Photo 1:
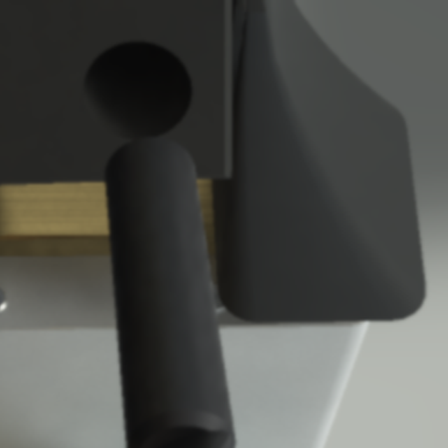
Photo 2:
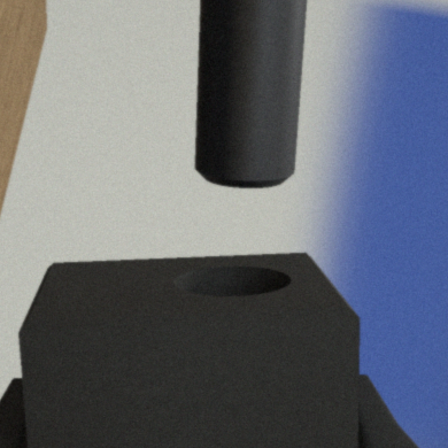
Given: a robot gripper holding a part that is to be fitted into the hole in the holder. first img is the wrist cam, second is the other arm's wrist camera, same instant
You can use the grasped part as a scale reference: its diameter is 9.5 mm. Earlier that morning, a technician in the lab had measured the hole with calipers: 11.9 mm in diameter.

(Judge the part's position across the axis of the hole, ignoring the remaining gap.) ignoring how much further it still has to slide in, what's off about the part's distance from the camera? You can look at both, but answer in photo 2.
it's too close

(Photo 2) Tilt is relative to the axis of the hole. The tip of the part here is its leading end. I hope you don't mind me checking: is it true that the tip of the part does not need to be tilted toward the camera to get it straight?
No

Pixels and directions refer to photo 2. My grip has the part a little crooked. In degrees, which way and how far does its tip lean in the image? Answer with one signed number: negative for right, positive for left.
4°

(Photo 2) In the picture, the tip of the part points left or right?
left

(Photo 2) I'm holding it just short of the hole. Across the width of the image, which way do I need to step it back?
To the left.

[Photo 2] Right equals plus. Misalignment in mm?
1.3 mm

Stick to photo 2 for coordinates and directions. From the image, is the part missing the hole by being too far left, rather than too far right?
No
